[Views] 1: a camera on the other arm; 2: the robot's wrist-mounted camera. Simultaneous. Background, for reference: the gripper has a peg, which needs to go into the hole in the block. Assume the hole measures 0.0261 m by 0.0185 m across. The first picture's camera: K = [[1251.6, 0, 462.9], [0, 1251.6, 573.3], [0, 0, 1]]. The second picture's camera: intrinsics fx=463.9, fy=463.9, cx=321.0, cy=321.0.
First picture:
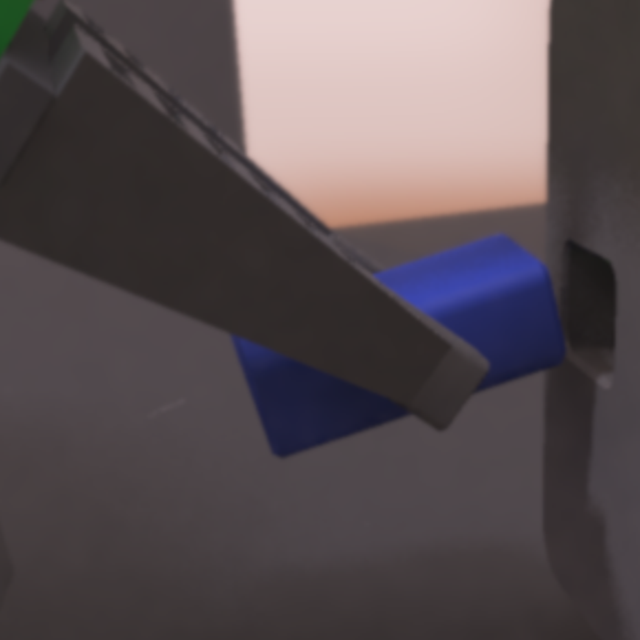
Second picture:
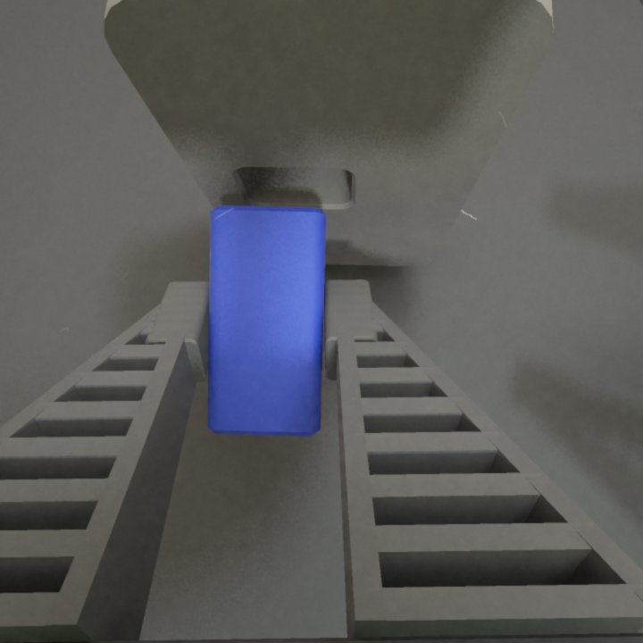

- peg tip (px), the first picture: [536, 295]
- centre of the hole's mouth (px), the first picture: [586, 312]
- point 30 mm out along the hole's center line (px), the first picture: [407, 324]
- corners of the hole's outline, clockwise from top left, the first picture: [563, 241], [615, 269], [611, 387], [561, 348]
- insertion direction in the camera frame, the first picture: [0.97, -0.11, 0.21]
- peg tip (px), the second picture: [271, 213]
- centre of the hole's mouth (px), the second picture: [296, 189]
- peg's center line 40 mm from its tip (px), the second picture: [268, 384]
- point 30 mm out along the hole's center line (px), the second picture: [288, 312]
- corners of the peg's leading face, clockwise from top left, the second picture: [214, 205], [320, 207], [321, 220], [228, 217]
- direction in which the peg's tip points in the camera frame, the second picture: [0.03, -1.00, -0.04]
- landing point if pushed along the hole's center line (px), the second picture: [273, 185]
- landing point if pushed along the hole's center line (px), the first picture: [577, 292]
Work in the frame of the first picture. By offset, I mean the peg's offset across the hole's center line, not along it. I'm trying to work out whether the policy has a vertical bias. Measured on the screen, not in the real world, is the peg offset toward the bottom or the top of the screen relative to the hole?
Top
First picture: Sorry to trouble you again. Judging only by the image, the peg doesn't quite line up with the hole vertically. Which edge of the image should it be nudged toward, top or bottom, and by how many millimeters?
Bottom, 3.2 mm
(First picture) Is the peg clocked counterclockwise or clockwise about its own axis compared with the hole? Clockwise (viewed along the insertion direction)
clockwise
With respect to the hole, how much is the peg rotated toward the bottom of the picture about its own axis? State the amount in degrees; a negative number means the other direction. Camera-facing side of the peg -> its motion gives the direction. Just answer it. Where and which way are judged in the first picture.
+4
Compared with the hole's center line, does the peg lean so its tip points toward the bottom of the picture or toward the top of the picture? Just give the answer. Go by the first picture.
up
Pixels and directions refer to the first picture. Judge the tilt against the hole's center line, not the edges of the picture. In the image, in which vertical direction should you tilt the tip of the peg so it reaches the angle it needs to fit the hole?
Down
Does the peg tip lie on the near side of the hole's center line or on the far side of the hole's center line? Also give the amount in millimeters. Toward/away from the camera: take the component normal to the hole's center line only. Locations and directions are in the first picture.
far side, 4.6 mm
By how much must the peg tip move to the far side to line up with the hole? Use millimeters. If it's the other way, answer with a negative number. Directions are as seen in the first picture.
-4.6
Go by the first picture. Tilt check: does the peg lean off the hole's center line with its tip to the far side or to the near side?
near side
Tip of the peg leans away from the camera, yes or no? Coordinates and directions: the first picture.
No
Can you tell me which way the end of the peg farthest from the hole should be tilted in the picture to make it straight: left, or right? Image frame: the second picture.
Left
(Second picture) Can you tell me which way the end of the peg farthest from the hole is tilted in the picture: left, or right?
Right
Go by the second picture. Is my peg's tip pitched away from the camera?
No.
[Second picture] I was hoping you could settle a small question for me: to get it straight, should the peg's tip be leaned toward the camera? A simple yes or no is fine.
No
